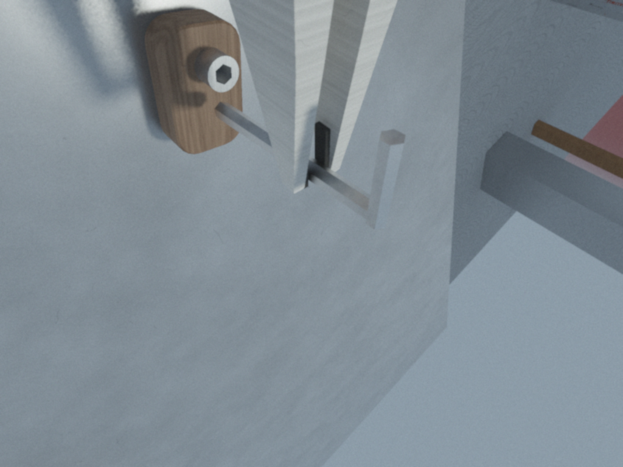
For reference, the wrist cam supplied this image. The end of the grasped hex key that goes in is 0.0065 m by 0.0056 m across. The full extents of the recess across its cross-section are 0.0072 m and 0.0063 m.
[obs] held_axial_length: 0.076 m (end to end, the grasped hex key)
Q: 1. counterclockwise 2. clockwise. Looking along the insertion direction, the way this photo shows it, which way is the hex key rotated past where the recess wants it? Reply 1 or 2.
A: 1
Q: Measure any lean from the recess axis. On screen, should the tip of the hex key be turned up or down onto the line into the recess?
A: up
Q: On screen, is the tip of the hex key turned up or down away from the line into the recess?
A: down
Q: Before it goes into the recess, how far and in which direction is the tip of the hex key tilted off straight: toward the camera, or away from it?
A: 2° toward the camera
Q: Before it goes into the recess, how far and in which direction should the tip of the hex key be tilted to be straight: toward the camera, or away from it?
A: 2° away from the camera
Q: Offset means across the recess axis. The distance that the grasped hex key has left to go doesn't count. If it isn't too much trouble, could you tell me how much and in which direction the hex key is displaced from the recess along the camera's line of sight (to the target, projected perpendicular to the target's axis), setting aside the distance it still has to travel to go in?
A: 6.6 mm away from the camera
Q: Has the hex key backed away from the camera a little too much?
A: Yes
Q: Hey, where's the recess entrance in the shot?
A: x=223, y=74
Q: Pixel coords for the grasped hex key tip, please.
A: x=220, y=109
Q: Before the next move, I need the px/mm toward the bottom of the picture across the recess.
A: 3.0
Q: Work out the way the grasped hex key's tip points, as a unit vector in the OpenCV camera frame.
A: [-0.70, -0.54, 0.46]
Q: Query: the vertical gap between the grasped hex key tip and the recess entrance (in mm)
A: 0.3 mm
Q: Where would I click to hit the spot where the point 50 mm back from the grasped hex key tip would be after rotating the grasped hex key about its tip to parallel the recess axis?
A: x=312, y=179
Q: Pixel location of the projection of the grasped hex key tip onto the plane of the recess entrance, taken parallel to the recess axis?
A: x=220, y=108
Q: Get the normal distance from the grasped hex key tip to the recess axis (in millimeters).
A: 12.2 mm
